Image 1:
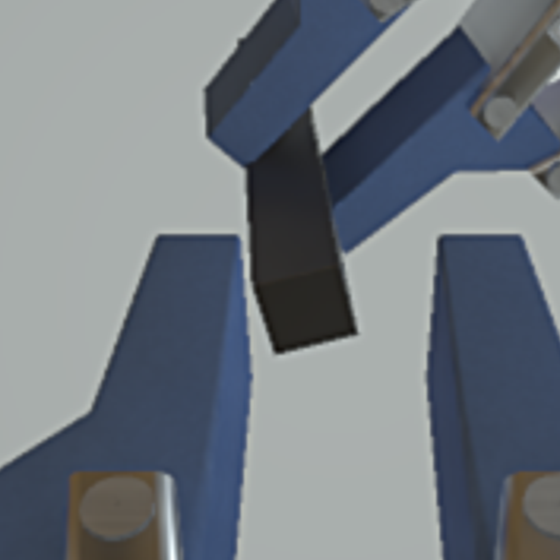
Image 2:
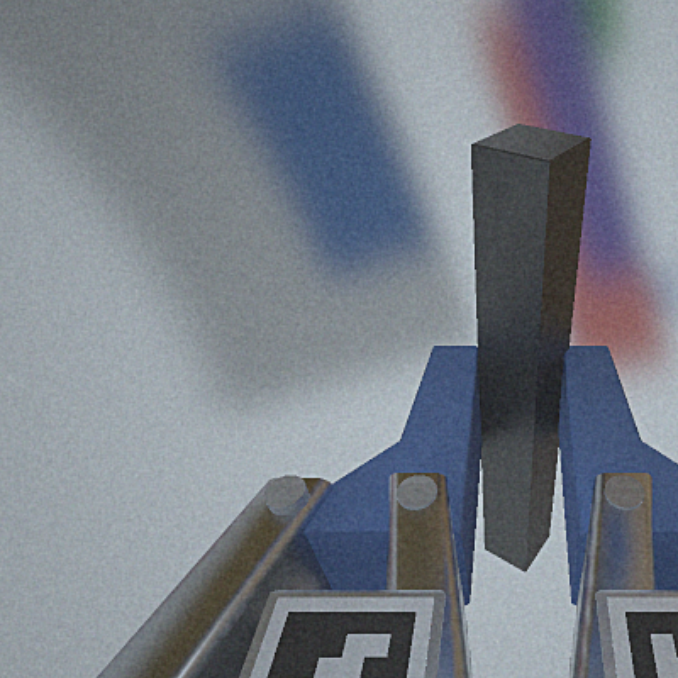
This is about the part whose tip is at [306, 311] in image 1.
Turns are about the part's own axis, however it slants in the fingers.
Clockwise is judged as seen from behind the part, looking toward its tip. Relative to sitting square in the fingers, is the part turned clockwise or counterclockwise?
Counterclockwise

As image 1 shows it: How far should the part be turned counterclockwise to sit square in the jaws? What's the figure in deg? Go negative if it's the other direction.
31

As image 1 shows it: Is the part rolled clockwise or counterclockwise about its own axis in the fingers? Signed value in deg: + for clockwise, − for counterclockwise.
31

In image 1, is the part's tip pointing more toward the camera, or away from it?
Toward
